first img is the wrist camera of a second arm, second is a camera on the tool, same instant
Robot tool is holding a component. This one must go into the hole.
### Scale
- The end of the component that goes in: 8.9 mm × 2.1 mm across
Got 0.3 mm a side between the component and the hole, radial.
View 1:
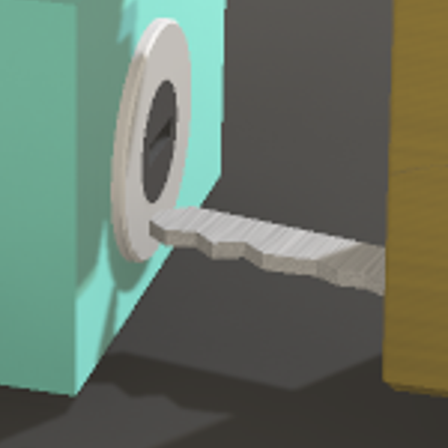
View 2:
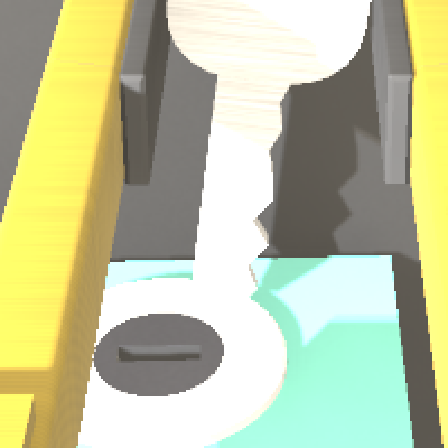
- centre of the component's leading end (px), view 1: [153, 223]
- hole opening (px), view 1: [159, 141]
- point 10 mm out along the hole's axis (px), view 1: [241, 152]
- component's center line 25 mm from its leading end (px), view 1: [352, 266]
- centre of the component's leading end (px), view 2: [227, 302]
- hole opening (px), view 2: [158, 353]
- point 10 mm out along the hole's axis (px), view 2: [154, 280]
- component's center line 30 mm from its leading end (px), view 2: [257, 78]
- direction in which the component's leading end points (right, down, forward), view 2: [-0.13, 0.92, 0.38]
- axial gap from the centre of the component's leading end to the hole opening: 1.6 mm
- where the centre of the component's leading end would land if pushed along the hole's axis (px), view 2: [227, 313]
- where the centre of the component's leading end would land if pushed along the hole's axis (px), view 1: [140, 221]
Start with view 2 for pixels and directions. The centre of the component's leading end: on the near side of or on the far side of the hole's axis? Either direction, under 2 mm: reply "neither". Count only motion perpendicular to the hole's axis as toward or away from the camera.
far side
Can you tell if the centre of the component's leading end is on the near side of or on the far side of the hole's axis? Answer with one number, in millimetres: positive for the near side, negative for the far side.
-6.4
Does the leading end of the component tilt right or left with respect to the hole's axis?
left
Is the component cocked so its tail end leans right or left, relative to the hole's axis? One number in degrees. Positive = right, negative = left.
8
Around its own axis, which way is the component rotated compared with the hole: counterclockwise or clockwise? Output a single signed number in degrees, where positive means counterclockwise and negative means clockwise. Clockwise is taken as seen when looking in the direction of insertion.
-1
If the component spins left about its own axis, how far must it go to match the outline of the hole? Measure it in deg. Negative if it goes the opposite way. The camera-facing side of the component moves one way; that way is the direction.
-1
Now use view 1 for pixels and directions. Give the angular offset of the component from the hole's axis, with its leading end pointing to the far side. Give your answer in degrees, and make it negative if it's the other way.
7
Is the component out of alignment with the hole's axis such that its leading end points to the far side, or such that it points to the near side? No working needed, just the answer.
far side
